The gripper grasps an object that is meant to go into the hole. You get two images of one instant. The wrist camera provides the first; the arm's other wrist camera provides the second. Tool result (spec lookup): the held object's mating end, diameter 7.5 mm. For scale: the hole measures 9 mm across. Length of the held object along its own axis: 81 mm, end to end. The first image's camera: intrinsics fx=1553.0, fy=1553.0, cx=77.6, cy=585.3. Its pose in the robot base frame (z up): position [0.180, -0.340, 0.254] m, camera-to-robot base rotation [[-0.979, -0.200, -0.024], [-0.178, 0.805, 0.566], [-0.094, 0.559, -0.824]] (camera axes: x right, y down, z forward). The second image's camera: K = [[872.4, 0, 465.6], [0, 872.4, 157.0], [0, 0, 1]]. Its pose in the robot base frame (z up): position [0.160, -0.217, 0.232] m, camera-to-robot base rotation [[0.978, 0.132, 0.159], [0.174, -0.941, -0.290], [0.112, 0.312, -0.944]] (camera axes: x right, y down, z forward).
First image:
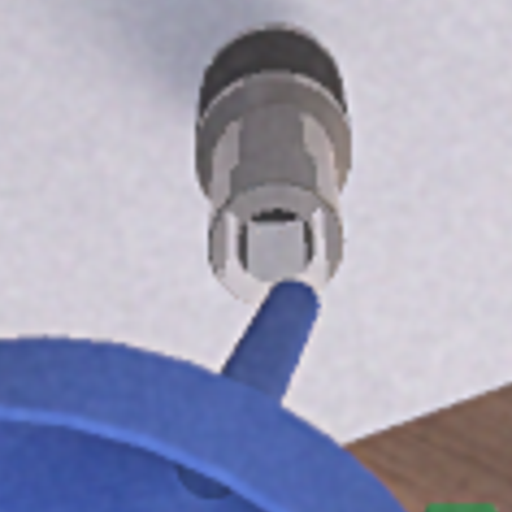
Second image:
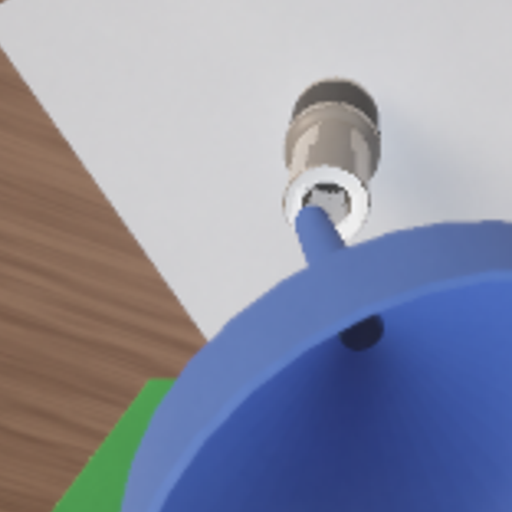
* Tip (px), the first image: [292, 305]
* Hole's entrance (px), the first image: [275, 246]
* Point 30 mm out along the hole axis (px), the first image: [278, 362]
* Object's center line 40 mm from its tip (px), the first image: [201, 483]
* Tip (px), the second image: [311, 222]
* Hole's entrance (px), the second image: [326, 205]
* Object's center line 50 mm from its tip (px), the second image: [385, 381]
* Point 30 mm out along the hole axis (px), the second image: [318, 279]
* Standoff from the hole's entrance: 12.0 mm
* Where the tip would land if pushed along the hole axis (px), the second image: [315, 196]
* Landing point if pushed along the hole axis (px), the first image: [290, 262]

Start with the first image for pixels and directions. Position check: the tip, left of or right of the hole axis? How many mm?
Right, 1.6 mm

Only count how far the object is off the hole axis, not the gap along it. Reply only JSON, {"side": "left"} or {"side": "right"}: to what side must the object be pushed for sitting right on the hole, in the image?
{"side": "left"}

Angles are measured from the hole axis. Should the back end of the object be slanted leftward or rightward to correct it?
It should be slanted rightward.

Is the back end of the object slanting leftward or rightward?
It slants leftward.

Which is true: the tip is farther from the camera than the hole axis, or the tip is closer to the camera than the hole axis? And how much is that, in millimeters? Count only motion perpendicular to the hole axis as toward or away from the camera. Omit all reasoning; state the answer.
Farther, 2.0 mm
